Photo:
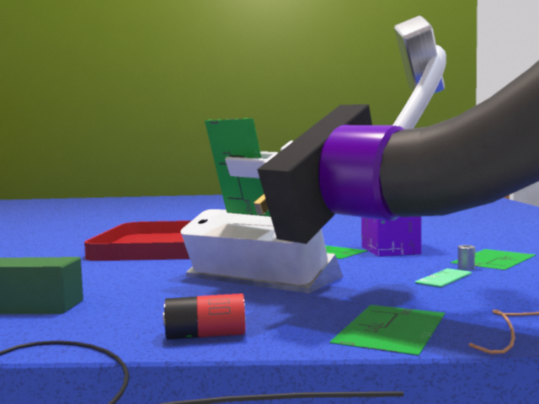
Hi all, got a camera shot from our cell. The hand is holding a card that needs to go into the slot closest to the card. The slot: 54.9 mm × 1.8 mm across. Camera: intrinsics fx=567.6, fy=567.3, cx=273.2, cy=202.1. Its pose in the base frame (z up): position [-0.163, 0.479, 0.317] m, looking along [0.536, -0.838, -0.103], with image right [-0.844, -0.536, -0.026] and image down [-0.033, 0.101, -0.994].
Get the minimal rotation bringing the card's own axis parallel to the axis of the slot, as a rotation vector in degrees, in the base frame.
[-6, -1, 0]
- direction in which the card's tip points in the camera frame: [0.19, 0.92, 0.33]
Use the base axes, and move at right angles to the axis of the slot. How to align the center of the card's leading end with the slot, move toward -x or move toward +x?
-x
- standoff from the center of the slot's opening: 0.9 cm
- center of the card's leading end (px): (249, 215)
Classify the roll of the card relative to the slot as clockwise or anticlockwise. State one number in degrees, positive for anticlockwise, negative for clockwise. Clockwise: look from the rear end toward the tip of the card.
-6
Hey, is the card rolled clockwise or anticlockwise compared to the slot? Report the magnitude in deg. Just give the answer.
6° clockwise
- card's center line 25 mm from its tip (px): (243, 188)
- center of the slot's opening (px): (258, 225)
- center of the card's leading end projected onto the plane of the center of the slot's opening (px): (251, 223)
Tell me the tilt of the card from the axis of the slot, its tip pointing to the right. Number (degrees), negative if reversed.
-3
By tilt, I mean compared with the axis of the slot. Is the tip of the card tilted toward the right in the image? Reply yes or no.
no
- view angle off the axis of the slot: 64°
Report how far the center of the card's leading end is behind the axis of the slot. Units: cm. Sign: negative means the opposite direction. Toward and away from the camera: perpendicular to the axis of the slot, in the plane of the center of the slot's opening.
0.6
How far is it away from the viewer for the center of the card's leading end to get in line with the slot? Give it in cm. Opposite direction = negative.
-0.6
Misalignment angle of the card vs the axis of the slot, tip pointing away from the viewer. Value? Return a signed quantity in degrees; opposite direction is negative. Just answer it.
-5
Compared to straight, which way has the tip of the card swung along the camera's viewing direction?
Toward the camera
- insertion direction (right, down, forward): [0.23, 0.88, 0.41]
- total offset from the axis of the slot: 0.8 cm
